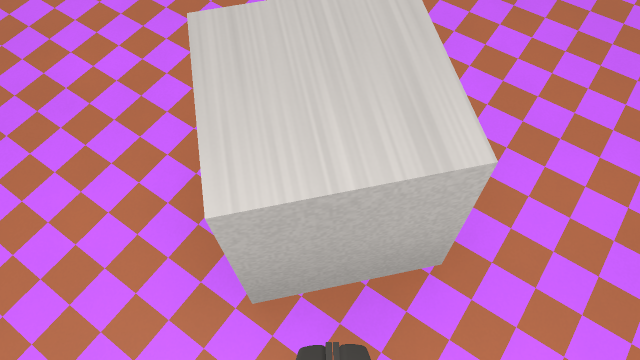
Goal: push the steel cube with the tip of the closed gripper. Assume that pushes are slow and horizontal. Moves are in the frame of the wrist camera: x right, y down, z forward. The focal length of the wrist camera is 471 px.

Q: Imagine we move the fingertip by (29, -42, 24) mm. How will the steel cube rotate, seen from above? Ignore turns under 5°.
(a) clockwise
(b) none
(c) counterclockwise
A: c

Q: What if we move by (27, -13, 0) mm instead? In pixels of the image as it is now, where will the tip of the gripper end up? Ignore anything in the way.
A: (449, 302)

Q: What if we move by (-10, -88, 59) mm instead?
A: (299, 49)

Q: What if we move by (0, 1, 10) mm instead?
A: (331, 346)

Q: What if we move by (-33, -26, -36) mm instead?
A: (130, 276)

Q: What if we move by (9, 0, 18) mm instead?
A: (362, 334)
